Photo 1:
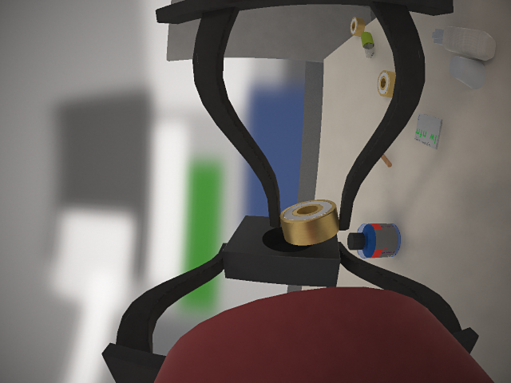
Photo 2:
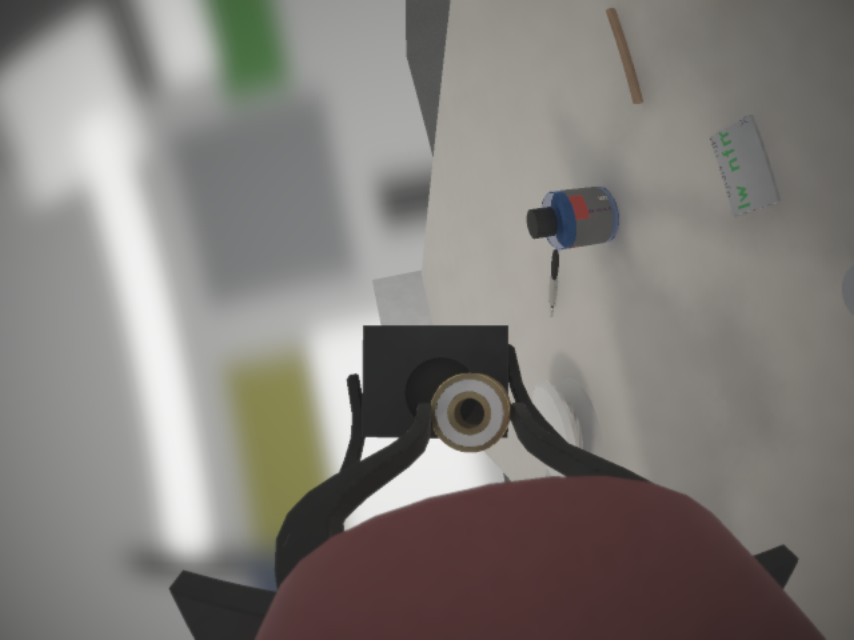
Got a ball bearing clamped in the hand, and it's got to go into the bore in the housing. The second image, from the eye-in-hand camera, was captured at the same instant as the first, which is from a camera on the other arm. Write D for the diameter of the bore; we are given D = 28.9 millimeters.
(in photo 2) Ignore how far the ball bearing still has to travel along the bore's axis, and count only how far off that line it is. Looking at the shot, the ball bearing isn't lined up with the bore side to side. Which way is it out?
Right
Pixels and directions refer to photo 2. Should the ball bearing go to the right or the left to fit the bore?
It should go to the left.
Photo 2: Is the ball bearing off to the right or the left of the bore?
It's off to the right.
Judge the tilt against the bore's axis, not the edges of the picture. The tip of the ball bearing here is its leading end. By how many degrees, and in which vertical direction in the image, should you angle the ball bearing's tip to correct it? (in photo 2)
2° up
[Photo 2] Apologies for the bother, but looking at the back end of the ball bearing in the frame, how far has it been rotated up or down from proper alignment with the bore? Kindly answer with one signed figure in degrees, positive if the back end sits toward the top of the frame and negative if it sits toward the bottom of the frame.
+2°
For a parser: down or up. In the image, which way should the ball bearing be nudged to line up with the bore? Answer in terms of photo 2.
up
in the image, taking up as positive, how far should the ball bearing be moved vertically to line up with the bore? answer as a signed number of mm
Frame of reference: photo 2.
+6.0 mm
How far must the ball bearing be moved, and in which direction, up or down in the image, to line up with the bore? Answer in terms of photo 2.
6.0 mm up
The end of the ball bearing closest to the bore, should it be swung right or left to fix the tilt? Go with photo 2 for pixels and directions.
It should be swung left.
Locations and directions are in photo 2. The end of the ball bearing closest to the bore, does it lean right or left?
It leans right.
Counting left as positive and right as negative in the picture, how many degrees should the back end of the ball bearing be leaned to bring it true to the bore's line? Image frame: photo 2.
-13°
